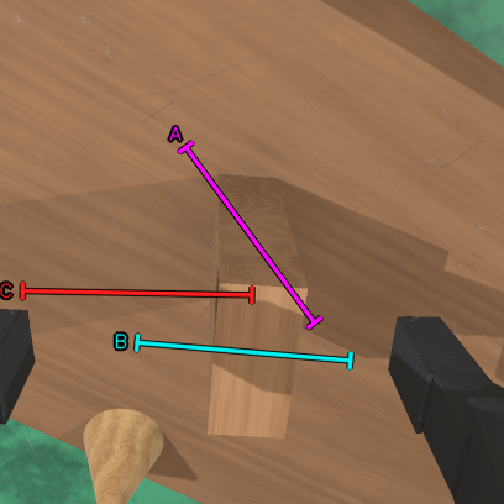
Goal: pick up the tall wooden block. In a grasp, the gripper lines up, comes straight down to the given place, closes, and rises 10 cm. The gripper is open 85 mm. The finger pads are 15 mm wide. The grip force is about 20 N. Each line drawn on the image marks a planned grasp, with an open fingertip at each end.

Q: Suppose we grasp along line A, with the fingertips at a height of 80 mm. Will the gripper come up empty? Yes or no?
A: Yes
